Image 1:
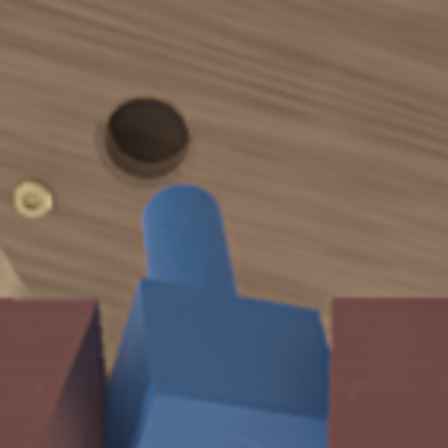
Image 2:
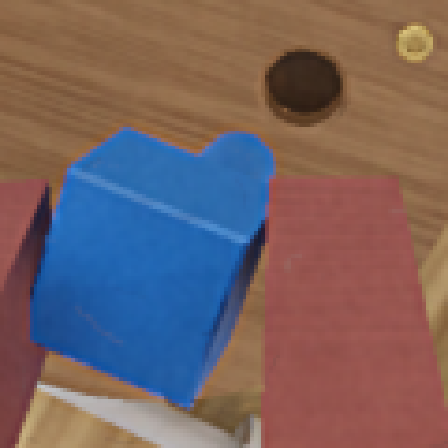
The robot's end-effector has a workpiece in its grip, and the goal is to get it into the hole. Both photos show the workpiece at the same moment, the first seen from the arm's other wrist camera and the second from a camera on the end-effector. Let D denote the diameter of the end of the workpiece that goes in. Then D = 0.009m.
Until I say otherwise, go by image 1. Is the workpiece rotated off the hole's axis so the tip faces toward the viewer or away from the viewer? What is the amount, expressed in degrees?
5 degrees toward

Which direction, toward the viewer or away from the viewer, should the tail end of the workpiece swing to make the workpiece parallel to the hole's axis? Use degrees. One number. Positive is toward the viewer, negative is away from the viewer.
5

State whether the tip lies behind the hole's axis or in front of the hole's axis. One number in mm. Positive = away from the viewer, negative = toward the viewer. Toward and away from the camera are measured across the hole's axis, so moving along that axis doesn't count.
-2.7

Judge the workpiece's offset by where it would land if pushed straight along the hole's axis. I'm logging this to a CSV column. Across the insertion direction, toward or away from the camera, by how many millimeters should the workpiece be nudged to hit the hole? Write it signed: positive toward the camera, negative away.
-2.7

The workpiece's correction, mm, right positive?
-6.1 mm

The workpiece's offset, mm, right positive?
6.1 mm

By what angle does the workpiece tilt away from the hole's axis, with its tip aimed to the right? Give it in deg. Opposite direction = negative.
-9

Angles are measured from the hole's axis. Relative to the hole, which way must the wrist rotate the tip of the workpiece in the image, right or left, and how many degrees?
Right, 9 degrees

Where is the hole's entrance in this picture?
[145, 141]

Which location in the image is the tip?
[181, 214]

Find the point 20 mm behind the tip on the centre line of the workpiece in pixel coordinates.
[197, 316]

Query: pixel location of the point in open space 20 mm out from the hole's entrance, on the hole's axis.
[129, 202]

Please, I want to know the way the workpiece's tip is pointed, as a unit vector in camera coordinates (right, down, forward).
[-0.20, -0.49, 0.85]

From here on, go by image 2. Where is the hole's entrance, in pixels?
[302, 91]

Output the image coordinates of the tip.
[241, 165]

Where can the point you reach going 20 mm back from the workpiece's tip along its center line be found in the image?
[199, 211]

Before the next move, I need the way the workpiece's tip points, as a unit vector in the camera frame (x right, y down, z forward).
[0.18, -0.18, 0.97]

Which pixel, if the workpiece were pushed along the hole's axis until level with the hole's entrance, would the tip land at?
[256, 97]

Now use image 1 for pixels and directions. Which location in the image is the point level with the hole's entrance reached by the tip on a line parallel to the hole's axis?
[195, 132]

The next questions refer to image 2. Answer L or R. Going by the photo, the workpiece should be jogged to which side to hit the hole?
R
